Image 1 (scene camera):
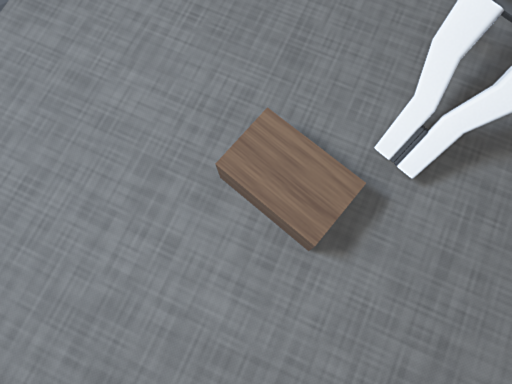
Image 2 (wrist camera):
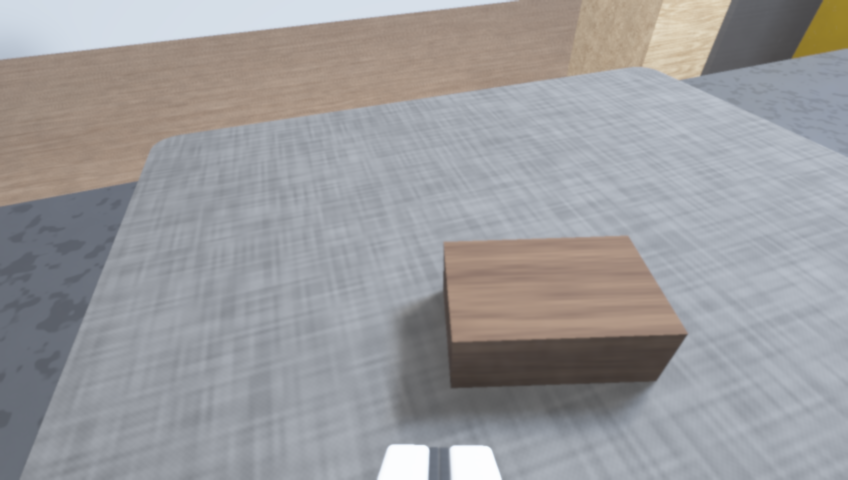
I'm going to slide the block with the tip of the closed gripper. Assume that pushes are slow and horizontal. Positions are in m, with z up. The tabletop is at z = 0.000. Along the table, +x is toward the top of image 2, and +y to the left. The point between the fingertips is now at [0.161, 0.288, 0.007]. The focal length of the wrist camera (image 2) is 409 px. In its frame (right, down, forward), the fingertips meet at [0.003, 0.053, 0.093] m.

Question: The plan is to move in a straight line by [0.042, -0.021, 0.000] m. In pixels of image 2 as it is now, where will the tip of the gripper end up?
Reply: [502, 322]

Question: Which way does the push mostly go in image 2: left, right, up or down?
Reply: up

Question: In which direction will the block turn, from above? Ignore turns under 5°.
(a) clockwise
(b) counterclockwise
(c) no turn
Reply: a
